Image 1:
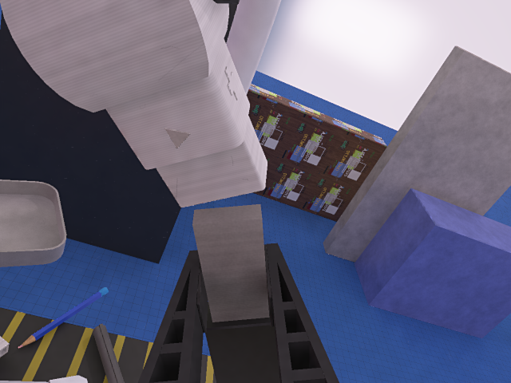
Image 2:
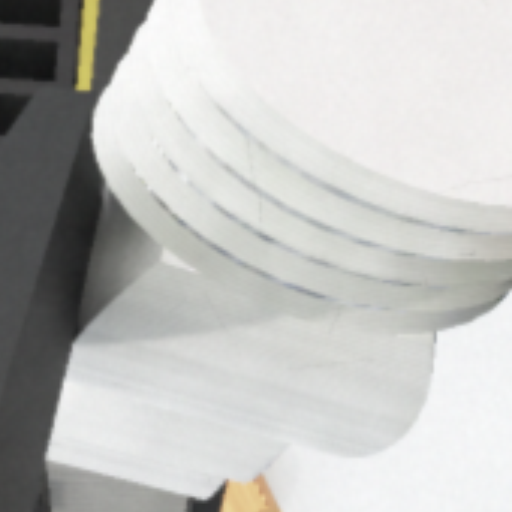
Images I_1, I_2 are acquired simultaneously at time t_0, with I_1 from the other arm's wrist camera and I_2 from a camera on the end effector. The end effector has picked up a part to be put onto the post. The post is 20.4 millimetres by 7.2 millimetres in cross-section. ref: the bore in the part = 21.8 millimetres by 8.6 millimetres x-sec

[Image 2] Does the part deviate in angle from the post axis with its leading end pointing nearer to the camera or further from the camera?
nearer
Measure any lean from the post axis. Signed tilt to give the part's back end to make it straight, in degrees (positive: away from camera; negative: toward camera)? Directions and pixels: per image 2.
-3°
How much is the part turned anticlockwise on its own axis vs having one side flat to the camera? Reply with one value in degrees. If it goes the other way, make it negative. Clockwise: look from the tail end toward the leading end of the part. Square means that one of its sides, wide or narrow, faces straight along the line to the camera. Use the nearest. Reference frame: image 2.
25
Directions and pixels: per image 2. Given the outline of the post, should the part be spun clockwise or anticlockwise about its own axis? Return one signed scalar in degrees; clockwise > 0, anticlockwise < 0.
-9
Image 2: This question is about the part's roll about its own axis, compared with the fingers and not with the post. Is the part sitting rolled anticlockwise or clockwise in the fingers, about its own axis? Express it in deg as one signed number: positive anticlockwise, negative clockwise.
-4
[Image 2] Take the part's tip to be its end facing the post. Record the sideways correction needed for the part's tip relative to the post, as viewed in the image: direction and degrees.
Right, 16°
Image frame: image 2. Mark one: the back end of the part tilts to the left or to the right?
right
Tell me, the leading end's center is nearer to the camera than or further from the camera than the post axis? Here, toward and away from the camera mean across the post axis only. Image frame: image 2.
nearer
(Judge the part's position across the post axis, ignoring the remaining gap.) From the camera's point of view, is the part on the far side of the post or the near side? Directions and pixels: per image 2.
The near side
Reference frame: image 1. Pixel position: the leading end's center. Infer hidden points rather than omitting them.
(224, 184)
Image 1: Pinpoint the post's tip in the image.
(227, 214)
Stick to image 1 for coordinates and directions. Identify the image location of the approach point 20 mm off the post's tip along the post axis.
(219, 156)
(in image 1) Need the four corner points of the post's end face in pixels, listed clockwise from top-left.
(194, 209), (260, 204), (262, 218), (192, 224)
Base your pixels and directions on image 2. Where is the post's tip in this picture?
(123, 412)
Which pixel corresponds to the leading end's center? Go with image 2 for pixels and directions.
(122, 430)
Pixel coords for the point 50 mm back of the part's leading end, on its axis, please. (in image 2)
(256, 265)
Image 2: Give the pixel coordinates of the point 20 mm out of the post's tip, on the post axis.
(125, 359)
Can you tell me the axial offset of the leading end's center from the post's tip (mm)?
7.3 mm
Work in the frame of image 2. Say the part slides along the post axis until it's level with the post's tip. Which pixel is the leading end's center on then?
(121, 447)
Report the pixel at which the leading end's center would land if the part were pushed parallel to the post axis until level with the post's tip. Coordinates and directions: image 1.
(227, 204)
